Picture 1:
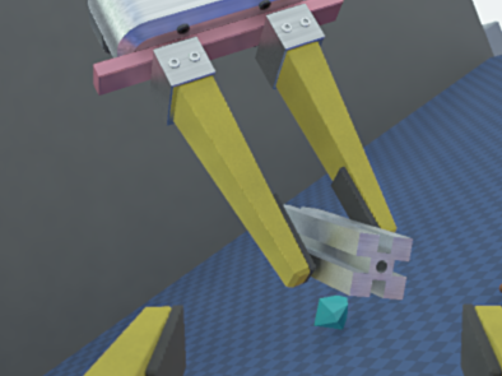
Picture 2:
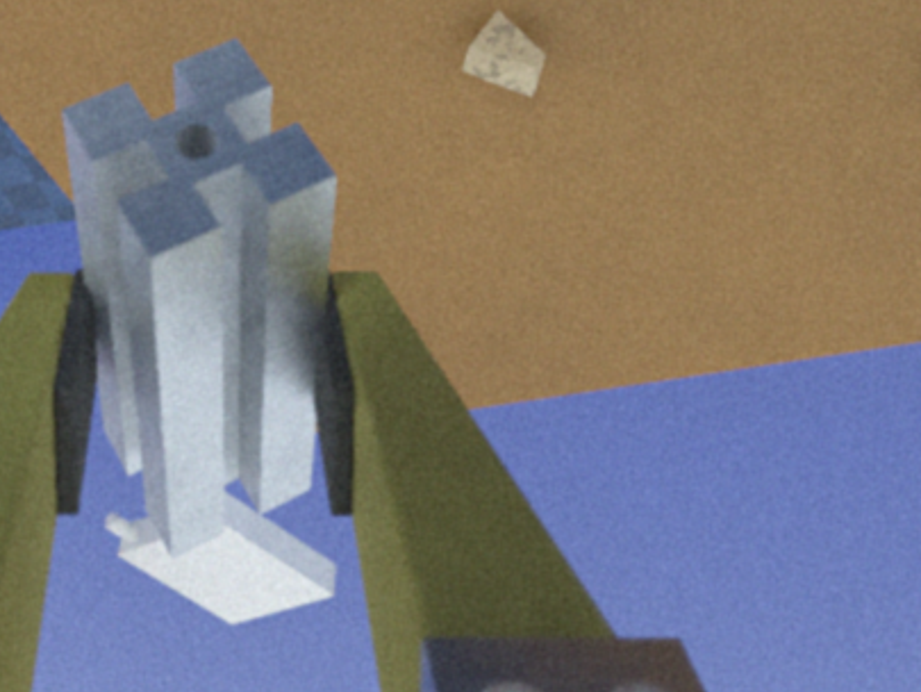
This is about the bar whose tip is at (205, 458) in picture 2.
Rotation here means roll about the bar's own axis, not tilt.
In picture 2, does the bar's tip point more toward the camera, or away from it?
away
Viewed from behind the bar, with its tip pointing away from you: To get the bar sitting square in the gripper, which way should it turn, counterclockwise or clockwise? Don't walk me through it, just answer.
clockwise
